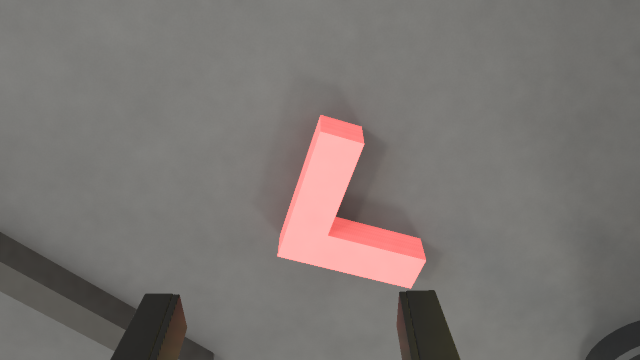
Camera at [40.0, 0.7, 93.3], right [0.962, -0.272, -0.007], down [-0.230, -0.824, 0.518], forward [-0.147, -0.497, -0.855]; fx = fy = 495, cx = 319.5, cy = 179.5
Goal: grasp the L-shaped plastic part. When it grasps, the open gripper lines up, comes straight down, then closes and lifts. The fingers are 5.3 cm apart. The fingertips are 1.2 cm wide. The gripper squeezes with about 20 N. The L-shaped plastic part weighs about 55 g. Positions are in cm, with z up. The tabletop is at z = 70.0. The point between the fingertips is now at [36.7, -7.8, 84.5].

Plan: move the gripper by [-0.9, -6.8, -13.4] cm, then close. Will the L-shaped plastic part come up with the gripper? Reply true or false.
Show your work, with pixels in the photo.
Open fingertips: [277, 219] and [374, 217]
Their height above the table: 1.1 cm
Way in: clear.
The fingers overlap it by 0.8 cm from their tips.
Width at the pads: 2.5 cm
Once gripped, the pads press on it about 10° from head-on.
Weight: about 55 g
Center of mass: [340, 219], 1.6 cm horizontally from the middle of where it's gripped
The pads can hold that.
Answer: true
